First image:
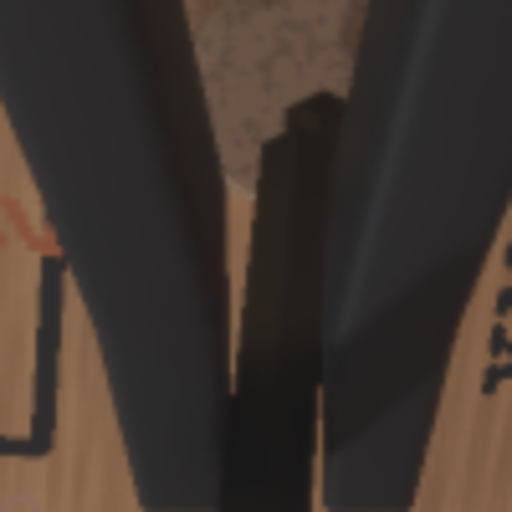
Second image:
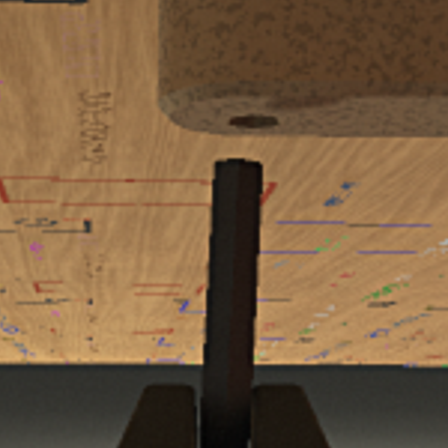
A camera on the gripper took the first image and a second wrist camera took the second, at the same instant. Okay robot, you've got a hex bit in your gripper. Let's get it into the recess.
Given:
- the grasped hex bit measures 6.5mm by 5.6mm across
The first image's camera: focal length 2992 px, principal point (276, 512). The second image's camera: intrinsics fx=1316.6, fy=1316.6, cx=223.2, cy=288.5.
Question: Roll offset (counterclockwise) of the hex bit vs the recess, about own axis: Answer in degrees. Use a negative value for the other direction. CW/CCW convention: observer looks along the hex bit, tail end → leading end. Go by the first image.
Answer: +0.7

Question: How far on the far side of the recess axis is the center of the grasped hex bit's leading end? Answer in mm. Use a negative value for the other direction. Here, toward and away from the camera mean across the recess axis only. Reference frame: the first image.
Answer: 0

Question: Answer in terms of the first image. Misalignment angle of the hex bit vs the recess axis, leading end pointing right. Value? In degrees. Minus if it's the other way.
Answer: +2.9

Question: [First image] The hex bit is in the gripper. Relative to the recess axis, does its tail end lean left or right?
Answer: left

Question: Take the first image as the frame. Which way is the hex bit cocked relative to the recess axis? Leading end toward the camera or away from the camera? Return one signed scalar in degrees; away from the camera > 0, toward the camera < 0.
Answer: +2.7

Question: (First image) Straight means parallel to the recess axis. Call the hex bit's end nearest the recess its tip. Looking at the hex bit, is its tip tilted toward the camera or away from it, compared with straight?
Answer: away
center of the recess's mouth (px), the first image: (322, 127)
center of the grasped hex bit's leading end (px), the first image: (299, 160)
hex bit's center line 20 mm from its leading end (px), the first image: (286, 297)
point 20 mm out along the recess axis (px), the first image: (326, 270)
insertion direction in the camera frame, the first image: [0.00, -0.61, 0.79]
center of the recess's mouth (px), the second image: (254, 121)
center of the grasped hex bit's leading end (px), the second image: (238, 164)
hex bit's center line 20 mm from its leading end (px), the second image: (229, 337)
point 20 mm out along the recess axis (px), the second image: (255, 294)
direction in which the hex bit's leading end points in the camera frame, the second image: [0.05, -0.99, 0.16]
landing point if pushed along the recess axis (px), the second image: (238, 121)
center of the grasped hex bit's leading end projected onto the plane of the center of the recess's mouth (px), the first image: (298, 126)

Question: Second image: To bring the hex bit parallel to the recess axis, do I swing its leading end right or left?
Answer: left

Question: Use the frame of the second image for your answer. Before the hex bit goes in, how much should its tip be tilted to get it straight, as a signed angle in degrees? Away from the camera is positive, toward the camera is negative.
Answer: -2.7°

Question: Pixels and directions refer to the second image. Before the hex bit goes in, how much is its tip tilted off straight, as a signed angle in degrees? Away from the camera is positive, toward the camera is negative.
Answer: +2.7°
